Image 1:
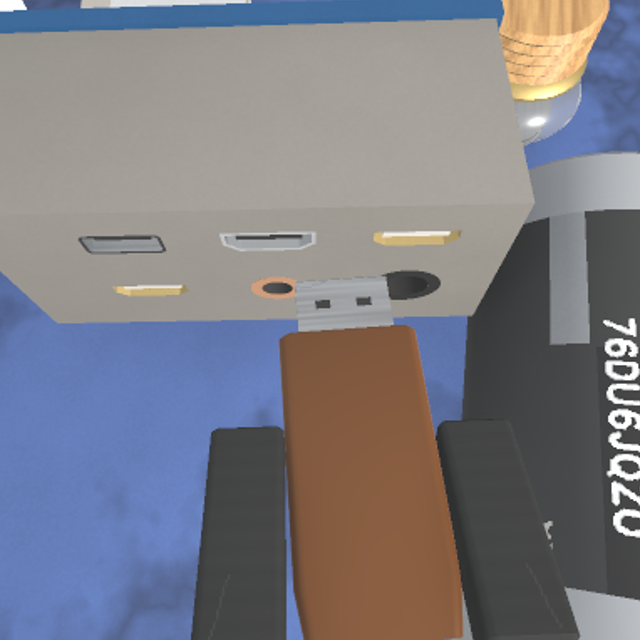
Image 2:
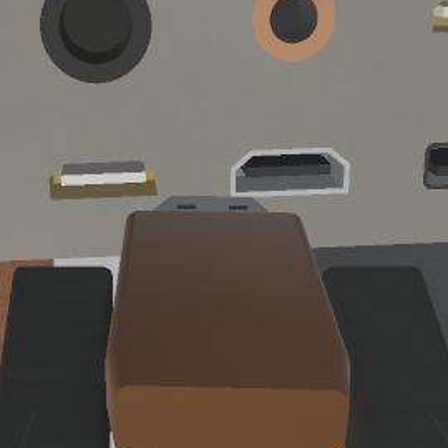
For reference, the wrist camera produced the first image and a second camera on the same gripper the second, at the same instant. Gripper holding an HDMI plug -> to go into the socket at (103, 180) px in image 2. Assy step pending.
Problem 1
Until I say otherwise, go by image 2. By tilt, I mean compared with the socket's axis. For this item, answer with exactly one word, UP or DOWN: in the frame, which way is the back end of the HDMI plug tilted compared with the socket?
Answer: DOWN
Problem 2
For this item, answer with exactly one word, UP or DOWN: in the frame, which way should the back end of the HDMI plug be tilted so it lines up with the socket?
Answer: UP
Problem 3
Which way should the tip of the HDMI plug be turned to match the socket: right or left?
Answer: Left
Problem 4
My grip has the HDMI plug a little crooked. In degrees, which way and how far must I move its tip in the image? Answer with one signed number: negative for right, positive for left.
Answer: 4°
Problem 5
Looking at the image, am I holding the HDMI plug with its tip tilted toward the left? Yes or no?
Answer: No
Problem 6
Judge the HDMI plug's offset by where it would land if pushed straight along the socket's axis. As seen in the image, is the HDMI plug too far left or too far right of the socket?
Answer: Too far right
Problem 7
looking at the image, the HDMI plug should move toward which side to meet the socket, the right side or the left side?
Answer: the left side
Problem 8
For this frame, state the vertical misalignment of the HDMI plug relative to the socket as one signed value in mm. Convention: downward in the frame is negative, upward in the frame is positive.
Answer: -2.0 mm
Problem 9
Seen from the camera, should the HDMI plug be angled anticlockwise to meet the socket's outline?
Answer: Yes
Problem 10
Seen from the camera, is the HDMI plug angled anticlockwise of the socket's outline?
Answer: No
